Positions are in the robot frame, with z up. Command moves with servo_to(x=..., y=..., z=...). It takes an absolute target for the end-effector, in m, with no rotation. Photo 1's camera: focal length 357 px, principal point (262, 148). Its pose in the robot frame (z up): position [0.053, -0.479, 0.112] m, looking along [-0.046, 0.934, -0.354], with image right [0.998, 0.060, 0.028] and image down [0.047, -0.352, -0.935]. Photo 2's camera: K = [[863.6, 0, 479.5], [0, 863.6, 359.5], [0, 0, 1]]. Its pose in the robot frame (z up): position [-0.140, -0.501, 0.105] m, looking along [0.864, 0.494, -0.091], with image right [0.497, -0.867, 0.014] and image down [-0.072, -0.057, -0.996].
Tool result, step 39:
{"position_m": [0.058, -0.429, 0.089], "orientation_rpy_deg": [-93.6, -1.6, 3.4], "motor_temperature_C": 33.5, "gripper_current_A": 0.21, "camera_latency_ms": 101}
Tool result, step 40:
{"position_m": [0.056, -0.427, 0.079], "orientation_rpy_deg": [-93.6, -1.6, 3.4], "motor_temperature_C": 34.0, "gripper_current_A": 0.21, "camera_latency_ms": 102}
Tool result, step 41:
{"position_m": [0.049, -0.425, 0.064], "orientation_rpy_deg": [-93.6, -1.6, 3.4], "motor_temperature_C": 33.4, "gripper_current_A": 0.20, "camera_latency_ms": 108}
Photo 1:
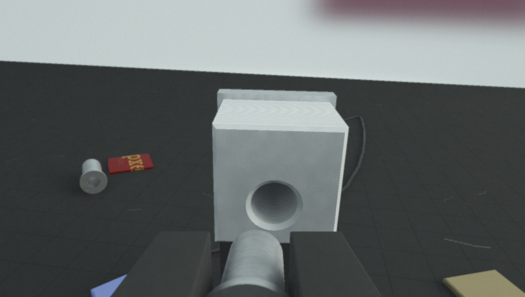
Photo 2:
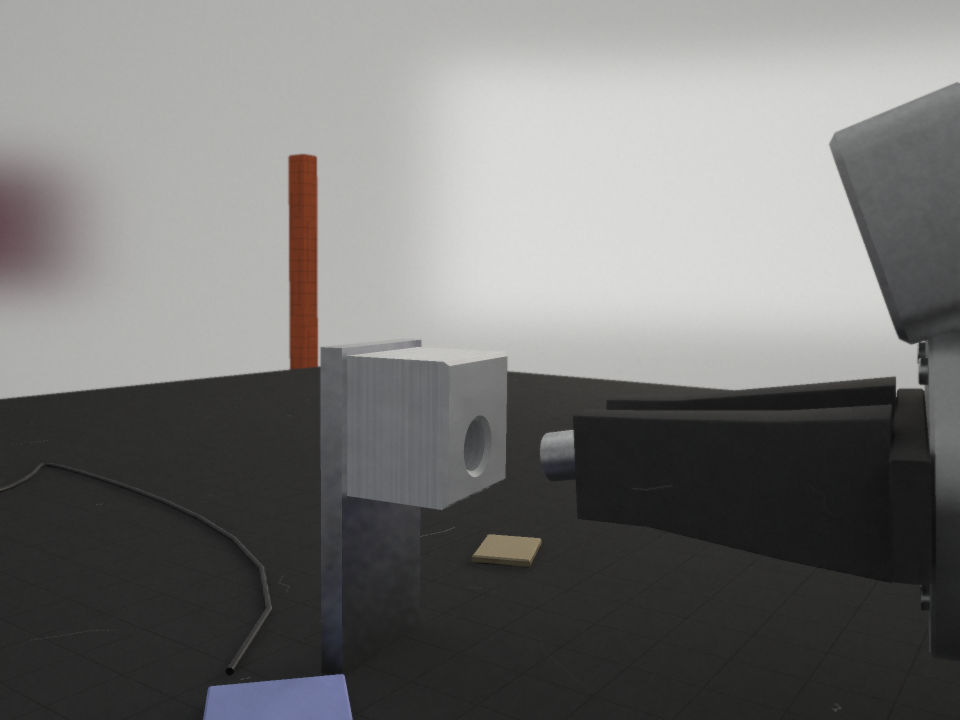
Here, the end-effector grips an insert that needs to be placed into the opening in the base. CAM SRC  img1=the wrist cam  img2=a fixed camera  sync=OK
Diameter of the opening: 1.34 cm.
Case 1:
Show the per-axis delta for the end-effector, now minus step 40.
[-0.007, 0.002, -0.015]
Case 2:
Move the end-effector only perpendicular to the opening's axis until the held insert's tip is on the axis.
servo_to(x=0.054, y=-0.425, z=0.064)
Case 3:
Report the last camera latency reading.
108 ms
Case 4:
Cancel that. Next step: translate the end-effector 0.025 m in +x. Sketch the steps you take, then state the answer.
Now at [0.049, -0.425, 0.064]
Move by [0.025, 0.000, 0.000]
x: 0.049 + 0.025 = 0.074
y: -0.425 + 0.000 = -0.425
z: 0.064 + 0.000 = 0.064
So: servo_to(x=0.074, y=-0.425, z=0.064)
